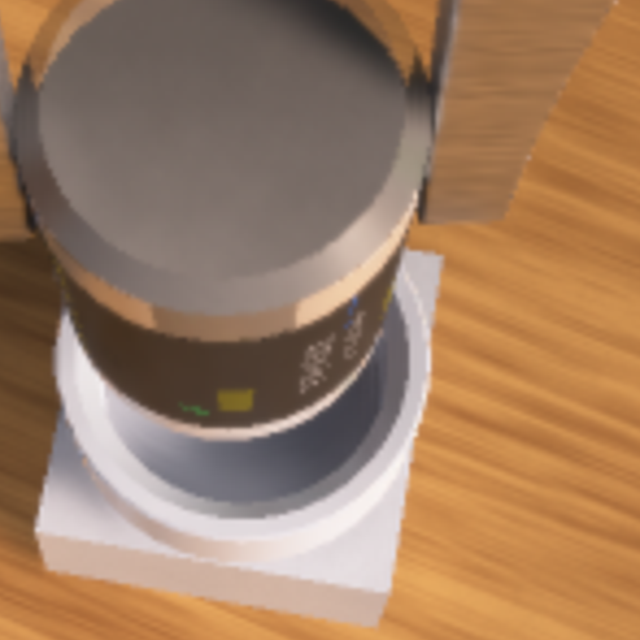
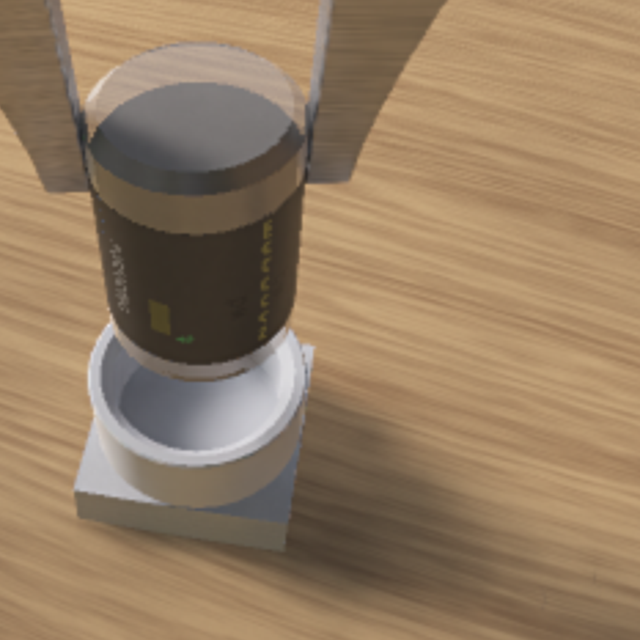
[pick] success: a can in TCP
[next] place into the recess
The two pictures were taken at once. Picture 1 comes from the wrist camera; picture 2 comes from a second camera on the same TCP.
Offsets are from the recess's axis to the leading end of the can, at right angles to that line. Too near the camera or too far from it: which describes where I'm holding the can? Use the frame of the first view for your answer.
Too far from it.

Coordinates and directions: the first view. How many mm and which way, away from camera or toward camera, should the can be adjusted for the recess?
1.3 mm toward the camera.

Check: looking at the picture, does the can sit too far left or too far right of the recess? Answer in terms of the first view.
Too far left

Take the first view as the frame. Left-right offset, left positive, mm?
1.2 mm
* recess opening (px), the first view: x=242, y=355
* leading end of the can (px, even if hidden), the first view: x=227, y=291
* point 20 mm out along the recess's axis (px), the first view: x=241, y=299
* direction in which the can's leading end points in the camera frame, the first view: [0.03, 0.23, 0.97]
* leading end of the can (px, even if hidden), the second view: x=202, y=312
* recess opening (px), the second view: x=197, y=370
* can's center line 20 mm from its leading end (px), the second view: x=199, y=227
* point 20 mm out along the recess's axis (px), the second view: x=194, y=300
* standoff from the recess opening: 18.4 mm
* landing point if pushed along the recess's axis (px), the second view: x=204, y=376
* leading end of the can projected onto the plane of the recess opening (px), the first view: x=229, y=343

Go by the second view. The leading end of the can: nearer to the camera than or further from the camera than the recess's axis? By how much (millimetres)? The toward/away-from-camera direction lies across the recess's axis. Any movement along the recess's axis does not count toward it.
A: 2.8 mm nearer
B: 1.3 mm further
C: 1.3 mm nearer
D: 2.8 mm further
C
